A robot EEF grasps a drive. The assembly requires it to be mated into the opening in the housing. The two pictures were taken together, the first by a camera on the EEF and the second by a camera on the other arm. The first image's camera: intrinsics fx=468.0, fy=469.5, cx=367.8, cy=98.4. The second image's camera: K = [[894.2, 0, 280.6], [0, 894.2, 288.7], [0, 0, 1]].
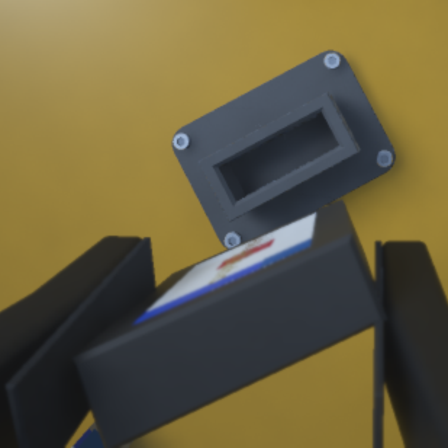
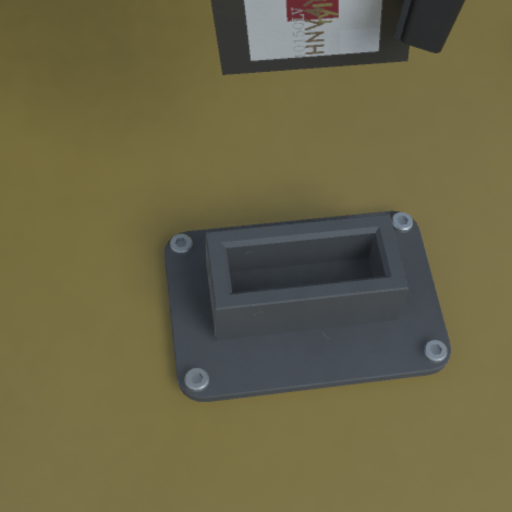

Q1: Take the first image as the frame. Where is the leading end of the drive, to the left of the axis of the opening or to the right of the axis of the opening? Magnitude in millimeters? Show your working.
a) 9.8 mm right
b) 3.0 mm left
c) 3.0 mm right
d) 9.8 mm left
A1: Leading end at (270, 261), opening at (278, 156)
Gap along the axis ≈ 60.2 mm
Pushed straight in, it lands at (304, 211)
Its miss has a component of 26.4 px to the right
Scale that way ≈ 2.7 px/mm
Offset = 26.4 / 2.7 = 9.8 mm
So: a
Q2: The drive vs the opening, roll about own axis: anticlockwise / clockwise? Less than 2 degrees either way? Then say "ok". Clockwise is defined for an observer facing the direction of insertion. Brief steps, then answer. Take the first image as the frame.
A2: Across its leading end, its midline runs from (261, 238) to (280, 285)
Matched to the opening, that would run from (259, 239) to (282, 284)
So it's rolled about 6° clockwise
So: clockwise
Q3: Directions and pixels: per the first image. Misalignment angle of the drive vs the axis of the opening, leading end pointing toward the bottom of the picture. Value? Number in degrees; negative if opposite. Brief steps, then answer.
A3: Leading end at (270, 261)
30 mm back along its center line: (250, 304)
If it were straight, that would be at (235, 314)
The difference has a component of 9.7 px toward the top of the picture
At about 5.76 px/mm, that's 9.7 / 5.76 = 1.7 mm
Its tail end leans asin(1.7 / 30) = 3° that way, so its leading end points toward the bottom of the picture
So: 3
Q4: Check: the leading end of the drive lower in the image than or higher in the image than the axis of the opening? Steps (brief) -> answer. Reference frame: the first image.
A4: Leading end at (270, 261), opening at (278, 156)
Gap along the axis ≈ 60.2 mm
Pushed straight in, it lands at (304, 211)
Its miss has a component of 54.3 px toward the bottom of the picture
Scale that way ≈ 2.73 px/mm
Offset = 54.3 / 2.73 = 19.9 mm
So: lower
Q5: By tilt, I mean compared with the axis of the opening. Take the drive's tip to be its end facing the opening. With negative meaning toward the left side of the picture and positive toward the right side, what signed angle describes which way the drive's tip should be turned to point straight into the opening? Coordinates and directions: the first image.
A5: +5°
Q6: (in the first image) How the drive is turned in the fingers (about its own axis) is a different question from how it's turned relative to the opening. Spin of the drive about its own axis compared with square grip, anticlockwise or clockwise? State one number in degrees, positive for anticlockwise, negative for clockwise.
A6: 23
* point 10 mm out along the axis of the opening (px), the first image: (273, 159)
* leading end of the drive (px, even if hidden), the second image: (312, 48)
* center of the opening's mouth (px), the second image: (305, 259)
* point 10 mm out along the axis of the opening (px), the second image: (308, 240)
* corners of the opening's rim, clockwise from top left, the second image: (225, 245), (375, 230), (386, 273), (232, 290)
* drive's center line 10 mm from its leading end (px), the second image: (312, 17)
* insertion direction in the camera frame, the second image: [-0.05, 0.49, 0.87]
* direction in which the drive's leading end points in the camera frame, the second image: [0.05, 0.47, 0.88]
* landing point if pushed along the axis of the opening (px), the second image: (296, 195)
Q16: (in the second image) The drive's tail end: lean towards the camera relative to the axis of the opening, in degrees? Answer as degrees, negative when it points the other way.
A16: 2
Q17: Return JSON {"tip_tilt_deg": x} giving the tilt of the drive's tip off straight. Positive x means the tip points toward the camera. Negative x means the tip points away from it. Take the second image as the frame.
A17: {"tip_tilt_deg": -2}
